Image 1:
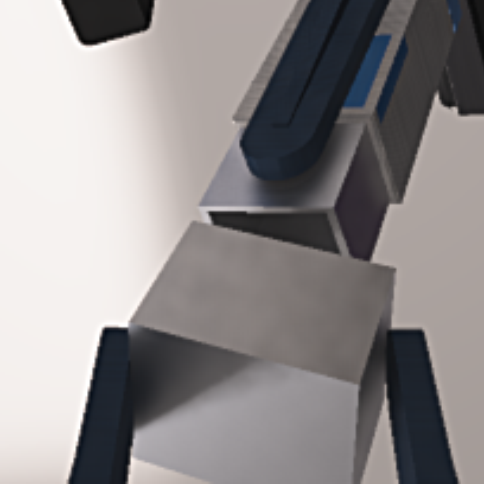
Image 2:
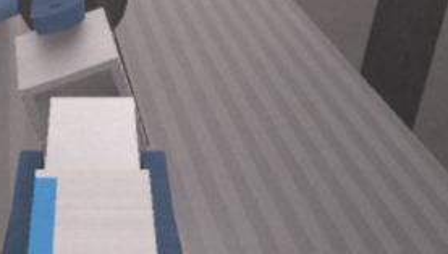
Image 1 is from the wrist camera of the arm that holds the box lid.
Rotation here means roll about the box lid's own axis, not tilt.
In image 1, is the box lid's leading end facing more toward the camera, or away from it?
away

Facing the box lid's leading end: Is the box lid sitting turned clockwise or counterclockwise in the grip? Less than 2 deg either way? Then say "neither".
neither

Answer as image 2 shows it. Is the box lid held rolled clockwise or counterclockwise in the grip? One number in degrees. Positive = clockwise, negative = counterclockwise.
-1.5

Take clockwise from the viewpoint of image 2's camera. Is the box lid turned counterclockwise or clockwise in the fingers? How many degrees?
counterclockwise, 1.5 deg
